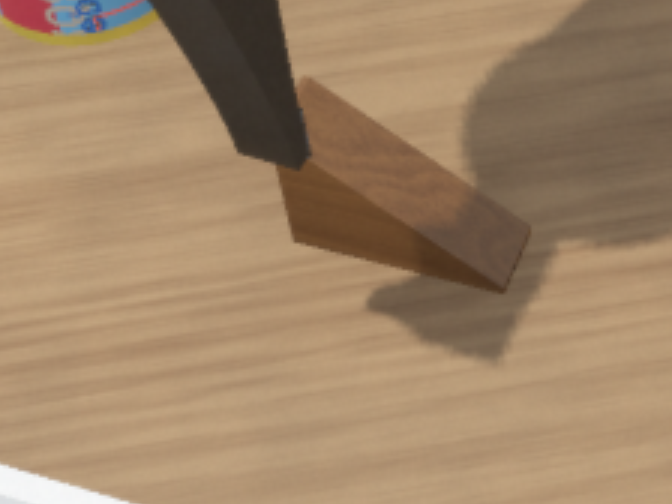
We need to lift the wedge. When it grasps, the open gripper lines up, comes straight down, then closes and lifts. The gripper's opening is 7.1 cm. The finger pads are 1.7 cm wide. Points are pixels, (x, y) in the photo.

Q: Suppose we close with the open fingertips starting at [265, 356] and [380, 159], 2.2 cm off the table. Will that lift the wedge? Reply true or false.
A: false
